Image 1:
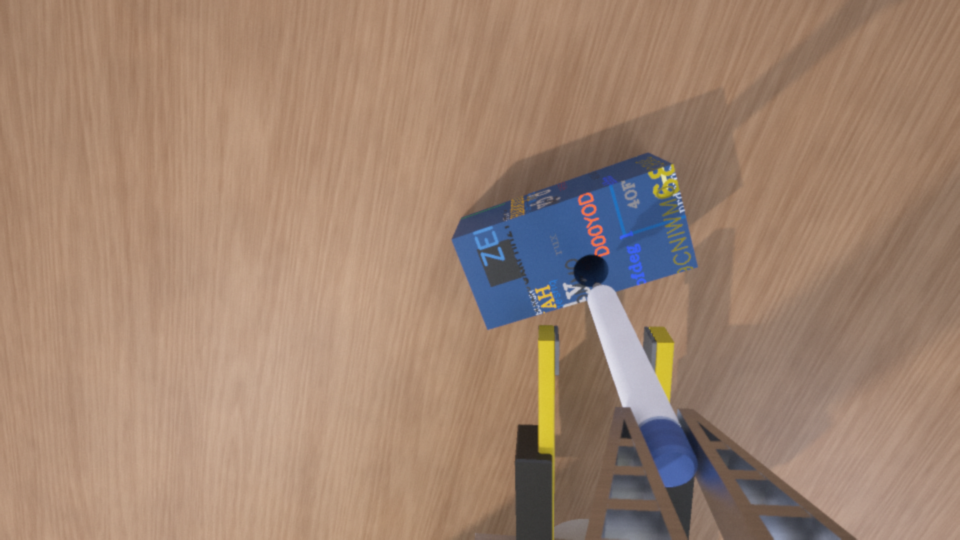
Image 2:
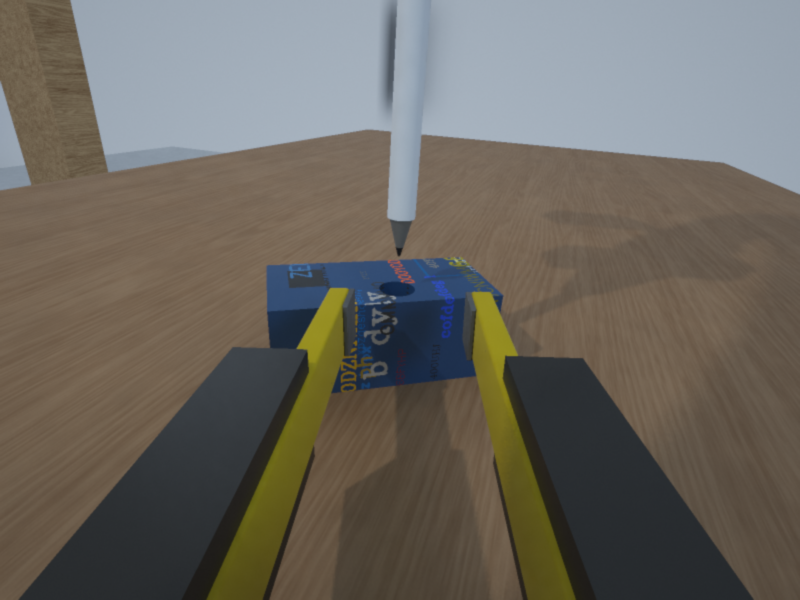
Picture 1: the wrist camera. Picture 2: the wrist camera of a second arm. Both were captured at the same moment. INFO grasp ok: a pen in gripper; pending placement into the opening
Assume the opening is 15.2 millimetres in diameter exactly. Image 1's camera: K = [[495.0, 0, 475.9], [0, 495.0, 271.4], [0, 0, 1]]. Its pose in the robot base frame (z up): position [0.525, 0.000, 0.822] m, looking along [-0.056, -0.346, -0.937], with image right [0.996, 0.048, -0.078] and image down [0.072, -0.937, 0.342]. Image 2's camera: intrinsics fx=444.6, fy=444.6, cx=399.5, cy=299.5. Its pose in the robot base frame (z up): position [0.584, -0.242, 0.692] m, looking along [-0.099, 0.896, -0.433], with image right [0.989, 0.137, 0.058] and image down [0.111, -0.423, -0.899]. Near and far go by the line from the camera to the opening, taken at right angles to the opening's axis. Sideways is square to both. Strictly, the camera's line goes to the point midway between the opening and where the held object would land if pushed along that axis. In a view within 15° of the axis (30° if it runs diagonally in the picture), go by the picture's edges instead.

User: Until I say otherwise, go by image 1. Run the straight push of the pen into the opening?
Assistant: Yes. It's lined up and straight, so push it straight in.
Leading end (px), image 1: [595, 283]
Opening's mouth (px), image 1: [590, 270]
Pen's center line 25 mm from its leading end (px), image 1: [606, 308]
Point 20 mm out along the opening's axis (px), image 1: [597, 287]
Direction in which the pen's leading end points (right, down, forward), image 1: [0.08, -0.34, 0.94]
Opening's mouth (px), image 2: [397, 288]
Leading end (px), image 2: [398, 256]
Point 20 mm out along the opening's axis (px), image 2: [399, 243]
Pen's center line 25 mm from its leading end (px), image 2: [402, 194]
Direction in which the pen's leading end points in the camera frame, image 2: [-0.06, 0.90, 0.43]
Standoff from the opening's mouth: 15 mm
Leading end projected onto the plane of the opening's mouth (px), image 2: [396, 288]
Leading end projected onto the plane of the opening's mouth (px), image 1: [590, 270]
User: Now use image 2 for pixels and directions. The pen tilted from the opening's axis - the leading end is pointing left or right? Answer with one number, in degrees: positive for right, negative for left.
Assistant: 0
